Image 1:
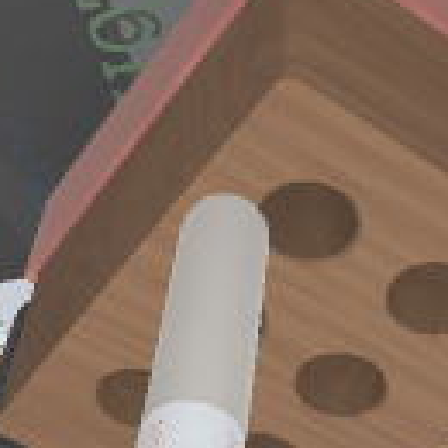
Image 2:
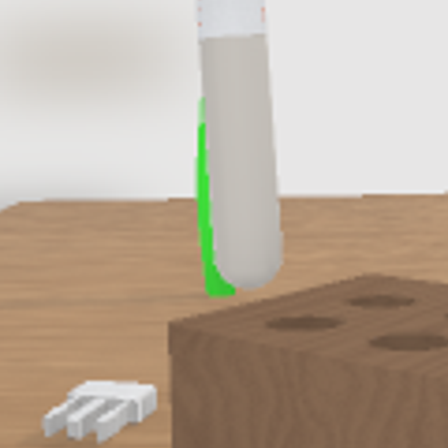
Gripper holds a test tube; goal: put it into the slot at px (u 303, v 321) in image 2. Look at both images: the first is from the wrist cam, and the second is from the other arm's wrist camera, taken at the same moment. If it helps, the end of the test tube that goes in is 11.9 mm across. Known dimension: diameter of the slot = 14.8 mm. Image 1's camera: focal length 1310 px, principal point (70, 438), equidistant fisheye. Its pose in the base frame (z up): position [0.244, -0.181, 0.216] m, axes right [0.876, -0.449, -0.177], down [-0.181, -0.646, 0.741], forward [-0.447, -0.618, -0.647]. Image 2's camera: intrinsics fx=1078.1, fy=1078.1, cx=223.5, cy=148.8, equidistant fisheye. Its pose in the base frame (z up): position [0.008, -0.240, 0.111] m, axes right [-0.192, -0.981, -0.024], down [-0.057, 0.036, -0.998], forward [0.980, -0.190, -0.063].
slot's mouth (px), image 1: (306, 225)
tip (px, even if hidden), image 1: (228, 212)
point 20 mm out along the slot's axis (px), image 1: (299, 318)
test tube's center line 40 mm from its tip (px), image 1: (195, 416)
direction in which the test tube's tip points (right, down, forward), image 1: [0.18, -0.71, 0.68]
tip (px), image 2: (250, 287)
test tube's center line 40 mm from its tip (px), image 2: (234, 59)
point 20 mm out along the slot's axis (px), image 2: (302, 214)
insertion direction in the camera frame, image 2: [0.02, 1.00, 0.06]
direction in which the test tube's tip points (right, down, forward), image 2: [0.07, 1.00, 0.06]
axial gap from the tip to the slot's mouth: 8 mm
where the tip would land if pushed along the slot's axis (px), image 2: (251, 333)
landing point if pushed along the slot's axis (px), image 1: (233, 176)

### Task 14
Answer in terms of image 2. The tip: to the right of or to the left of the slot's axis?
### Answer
left

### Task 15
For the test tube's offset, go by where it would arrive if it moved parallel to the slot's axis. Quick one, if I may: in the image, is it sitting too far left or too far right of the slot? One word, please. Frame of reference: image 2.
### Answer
left

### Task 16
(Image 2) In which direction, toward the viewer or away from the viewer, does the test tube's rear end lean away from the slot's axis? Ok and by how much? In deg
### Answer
0 degrees

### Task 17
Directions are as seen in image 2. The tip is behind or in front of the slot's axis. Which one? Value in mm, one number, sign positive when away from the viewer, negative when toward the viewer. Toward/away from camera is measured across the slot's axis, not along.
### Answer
-9

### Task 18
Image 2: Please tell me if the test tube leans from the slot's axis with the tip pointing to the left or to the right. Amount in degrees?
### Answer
right, 3 degrees

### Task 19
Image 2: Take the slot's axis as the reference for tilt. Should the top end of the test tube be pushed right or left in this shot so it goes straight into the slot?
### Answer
Right.
